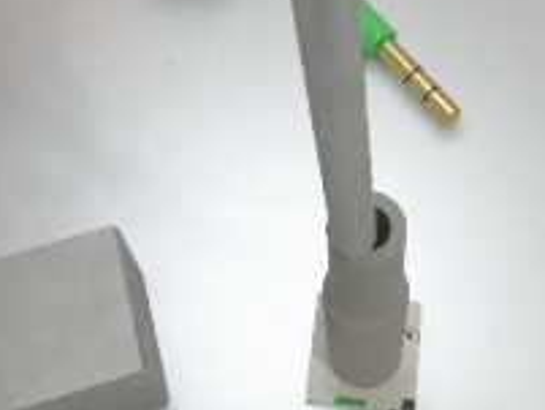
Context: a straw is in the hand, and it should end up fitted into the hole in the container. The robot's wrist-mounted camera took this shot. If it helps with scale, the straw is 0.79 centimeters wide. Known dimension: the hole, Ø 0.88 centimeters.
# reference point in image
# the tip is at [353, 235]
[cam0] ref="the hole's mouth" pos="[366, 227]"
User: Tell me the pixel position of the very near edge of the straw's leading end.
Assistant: [353, 257]
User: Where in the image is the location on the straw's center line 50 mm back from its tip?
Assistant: [337, 98]
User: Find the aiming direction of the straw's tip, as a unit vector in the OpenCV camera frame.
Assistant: [0.06, 0.55, 0.83]
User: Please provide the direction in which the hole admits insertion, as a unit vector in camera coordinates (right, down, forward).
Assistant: [0.02, 0.54, 0.84]
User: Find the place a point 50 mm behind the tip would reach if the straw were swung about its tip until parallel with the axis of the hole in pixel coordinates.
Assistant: [351, 101]
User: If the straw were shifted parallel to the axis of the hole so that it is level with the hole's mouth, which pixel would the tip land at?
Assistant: [353, 245]
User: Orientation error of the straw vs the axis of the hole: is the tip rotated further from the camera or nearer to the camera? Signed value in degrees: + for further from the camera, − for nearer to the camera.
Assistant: 0
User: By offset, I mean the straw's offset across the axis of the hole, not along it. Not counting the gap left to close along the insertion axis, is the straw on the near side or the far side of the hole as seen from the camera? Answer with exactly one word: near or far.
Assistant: near
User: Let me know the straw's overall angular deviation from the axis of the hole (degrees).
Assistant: 2 degrees
